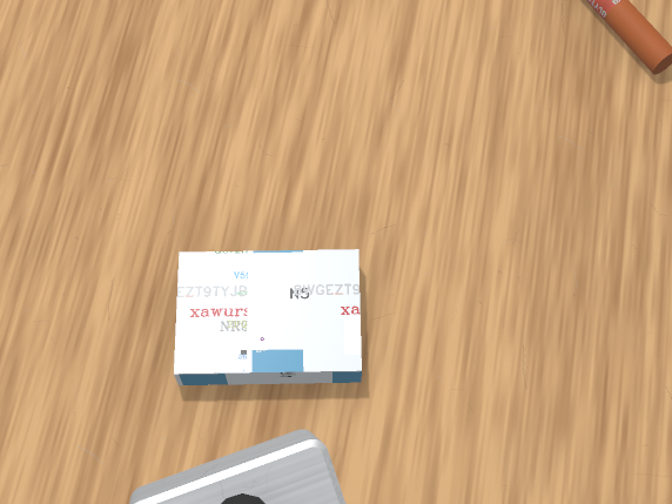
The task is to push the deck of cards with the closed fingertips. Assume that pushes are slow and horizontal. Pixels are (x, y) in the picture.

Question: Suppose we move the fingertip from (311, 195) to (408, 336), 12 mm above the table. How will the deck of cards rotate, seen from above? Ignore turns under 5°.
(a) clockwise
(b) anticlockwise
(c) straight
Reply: a

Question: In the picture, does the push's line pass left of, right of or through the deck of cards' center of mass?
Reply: Right of it

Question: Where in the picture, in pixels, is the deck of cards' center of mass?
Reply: (269, 316)
